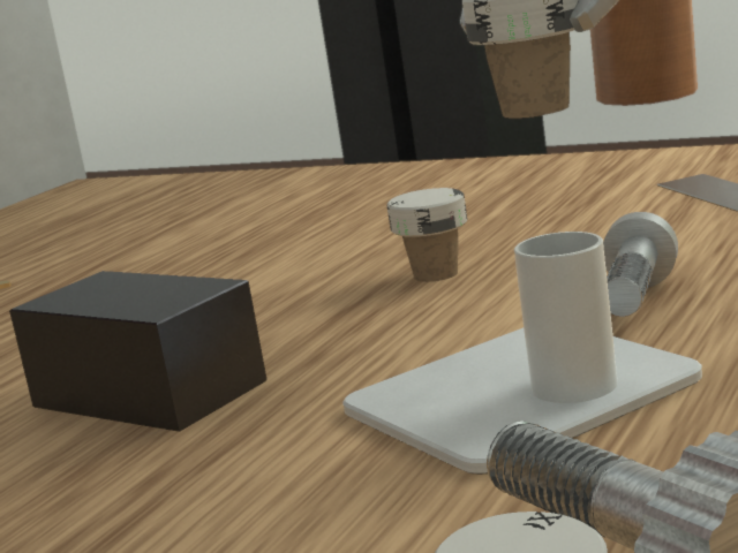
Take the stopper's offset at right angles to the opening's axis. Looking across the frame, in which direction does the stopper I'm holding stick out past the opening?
To the left.

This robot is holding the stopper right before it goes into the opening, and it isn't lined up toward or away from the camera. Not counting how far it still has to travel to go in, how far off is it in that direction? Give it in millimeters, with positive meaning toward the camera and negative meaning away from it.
+3 mm
